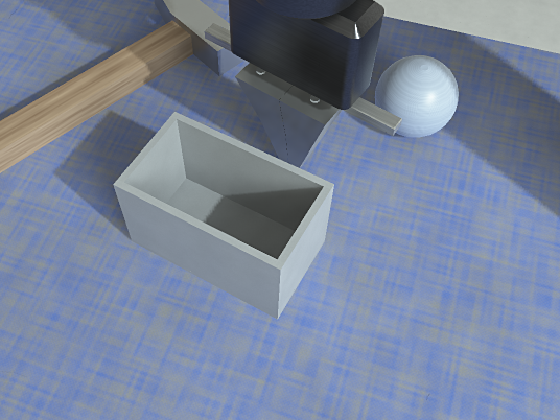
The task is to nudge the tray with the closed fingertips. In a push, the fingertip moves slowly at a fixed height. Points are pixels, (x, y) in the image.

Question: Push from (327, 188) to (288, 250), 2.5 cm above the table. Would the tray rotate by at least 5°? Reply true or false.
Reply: true
